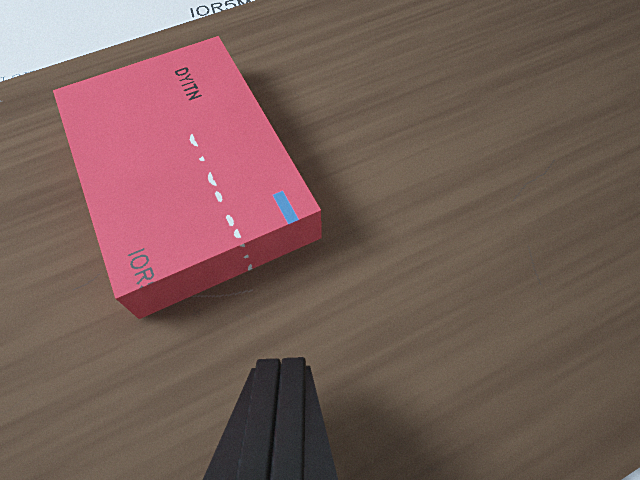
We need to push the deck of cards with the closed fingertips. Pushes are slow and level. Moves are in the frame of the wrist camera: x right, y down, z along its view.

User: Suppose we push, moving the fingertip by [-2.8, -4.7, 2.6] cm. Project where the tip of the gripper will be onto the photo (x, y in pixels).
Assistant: [200, 207]

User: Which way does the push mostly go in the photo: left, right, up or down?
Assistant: up

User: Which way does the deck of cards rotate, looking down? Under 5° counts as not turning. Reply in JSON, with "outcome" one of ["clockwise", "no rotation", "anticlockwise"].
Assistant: {"outcome": "no rotation"}
